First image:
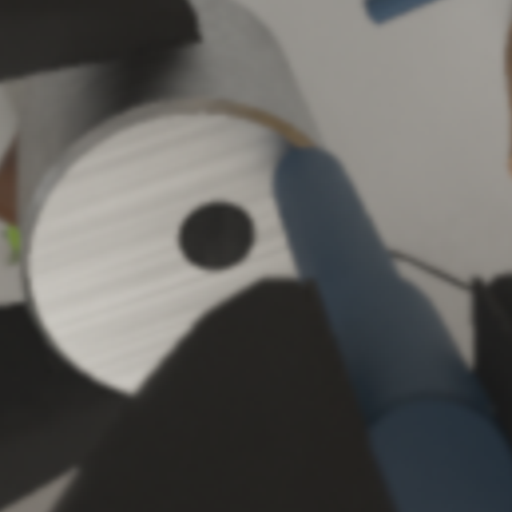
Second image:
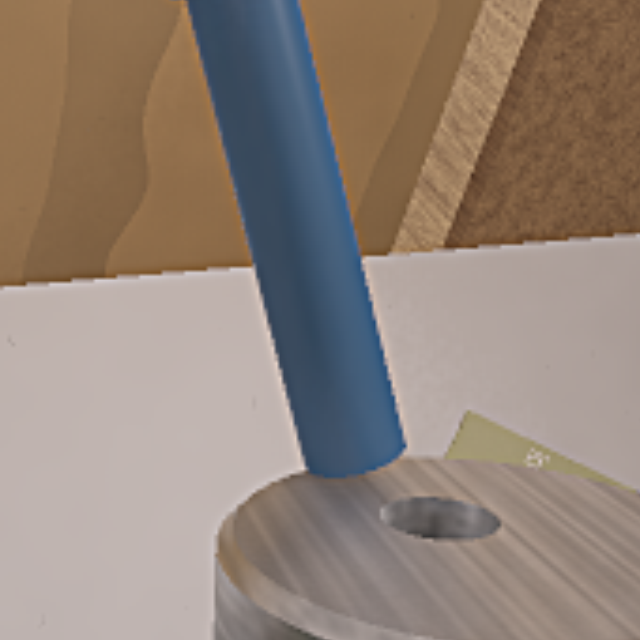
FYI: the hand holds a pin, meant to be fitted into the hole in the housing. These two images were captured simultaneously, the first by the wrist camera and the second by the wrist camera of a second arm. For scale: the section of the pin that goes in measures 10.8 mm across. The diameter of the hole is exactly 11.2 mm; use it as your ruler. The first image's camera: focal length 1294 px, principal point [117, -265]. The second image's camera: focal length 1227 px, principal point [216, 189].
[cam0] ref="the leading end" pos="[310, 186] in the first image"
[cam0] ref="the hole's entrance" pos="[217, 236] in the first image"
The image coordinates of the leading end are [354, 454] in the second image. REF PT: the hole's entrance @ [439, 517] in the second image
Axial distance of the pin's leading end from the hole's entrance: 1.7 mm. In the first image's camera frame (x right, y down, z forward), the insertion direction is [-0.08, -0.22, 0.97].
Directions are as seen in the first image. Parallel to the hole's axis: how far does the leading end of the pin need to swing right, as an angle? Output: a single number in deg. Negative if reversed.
-1
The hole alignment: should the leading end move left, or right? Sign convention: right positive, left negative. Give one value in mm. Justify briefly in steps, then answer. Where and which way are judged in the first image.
Leading end at [310, 186], hole at [217, 236]
Gap along the axis ≈ 1.7 mm
Pushed straight in, it lands at [307, 179]
Its miss has a component of 103.9 px right
Scale that way ≈ 7.22 px/mm
Offset = 103.9 / 7.22 = 14.4 mm
=> -14.4
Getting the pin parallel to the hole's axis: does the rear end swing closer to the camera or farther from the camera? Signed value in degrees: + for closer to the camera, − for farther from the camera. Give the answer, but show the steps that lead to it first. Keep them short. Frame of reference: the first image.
Leading end at [310, 186]
50 mm back along its center line: [374, 341]
If it were straight, that would be at [424, 467]
The difference has a component of 119.1 px closer to the camera
At about 8.51 px/mm, that's 119.1 / 8.51 = 14.0 mm
Its rear end leans asin(14.0 / 50) = 16° that way, so its leading end points farther from the camera
=> -16
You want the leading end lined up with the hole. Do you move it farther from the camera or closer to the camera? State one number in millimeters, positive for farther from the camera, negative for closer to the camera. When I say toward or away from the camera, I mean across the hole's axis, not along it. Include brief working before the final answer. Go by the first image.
The first image: leading end at [310, 186], hole at [217, 236]
The second image: leading end at [354, 454], hole at [439, 517]
Let g be the gap along the axis, d the offset away from the first image's camera, and s the offset to the right in the first image
s ≈ 14.4 mm
In the first image it looks -3.1 mm out along the axis: 0.57 g + 0.82 d - 0.05 s = -3.1
In the second image it looks 5.6 mm out along the axis: 0.94 g + 0.12 d + 0.32 s = 5.6
Solving: g = 1.6 mm, d = -4.0 mm
=> 4.0
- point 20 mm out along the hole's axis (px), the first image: [242, 332]
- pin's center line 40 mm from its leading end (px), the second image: [262, 81]
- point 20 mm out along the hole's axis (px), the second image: [449, 306]
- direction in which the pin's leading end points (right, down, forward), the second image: [0.25, 0.96, 0.16]
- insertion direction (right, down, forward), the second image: [-0.03, 1.00, 0.09]
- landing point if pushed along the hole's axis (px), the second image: [354, 469]
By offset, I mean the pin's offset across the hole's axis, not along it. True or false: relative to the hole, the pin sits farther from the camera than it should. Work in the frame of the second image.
True
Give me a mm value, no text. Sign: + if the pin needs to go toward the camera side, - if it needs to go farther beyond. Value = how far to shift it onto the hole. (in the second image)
12.3
